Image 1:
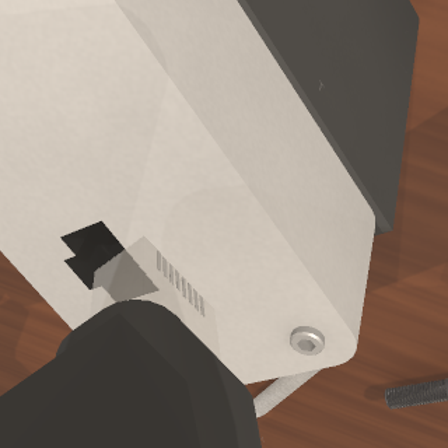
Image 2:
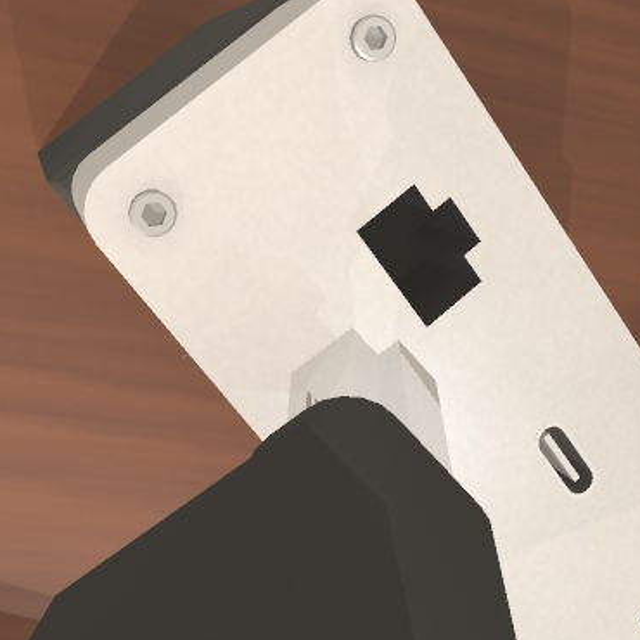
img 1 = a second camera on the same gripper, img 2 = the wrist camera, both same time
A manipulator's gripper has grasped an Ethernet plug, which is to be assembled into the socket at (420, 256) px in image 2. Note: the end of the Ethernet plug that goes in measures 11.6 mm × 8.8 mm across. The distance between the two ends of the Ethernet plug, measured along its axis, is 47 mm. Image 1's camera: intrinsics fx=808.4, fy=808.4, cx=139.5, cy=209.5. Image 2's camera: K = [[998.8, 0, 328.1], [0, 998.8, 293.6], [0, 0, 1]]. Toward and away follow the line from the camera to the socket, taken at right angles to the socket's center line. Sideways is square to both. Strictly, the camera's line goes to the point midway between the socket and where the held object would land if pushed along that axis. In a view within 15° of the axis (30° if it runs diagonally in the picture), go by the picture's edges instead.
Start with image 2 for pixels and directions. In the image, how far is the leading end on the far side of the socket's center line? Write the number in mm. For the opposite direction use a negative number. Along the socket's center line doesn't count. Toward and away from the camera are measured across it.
-2.8
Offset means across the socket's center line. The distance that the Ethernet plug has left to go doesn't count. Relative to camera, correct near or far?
Far
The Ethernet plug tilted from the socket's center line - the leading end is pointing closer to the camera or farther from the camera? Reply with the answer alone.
farther
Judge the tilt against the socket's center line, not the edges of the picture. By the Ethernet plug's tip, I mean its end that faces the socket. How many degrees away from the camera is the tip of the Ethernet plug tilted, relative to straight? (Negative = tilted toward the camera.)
7°
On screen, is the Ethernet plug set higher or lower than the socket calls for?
lower
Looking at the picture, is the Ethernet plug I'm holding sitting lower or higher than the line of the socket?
lower
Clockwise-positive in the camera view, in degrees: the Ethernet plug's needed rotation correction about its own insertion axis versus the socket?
5°
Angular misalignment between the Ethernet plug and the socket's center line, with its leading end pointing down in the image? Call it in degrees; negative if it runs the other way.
-21
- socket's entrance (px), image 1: (109, 263)
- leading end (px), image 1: (155, 289)
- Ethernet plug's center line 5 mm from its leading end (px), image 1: (155, 317)
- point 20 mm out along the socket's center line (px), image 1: (47, 388)
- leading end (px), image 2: (365, 395)
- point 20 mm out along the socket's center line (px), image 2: (517, 294)
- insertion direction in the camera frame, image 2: [-0.29, -0.18, 0.94]
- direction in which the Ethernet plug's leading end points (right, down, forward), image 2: [0.01, -0.42, 0.91]
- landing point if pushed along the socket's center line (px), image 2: (327, 362)
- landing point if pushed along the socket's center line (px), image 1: (184, 220)
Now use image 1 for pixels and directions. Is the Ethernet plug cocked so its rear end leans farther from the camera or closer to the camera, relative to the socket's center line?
closer
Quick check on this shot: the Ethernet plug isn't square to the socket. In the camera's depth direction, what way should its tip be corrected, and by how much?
Toward the camera, 19°
